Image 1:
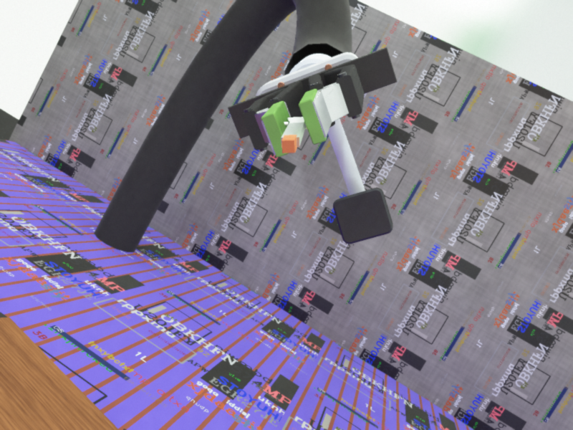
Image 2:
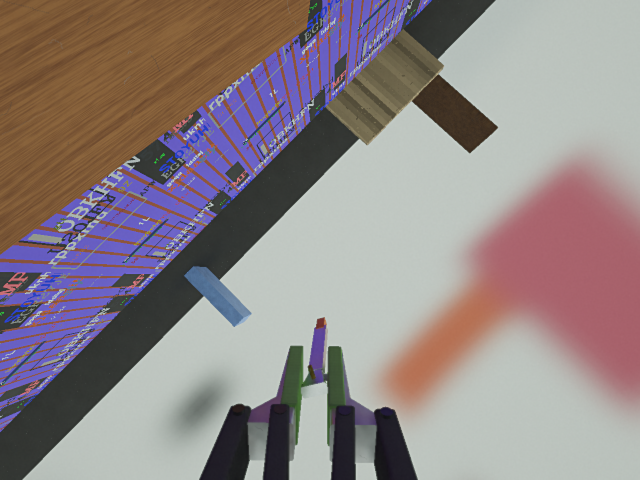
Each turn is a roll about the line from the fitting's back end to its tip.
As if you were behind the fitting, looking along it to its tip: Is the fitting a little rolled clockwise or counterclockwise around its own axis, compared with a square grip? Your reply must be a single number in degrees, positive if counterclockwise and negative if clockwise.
17.4

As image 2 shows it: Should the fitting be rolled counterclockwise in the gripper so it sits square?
no
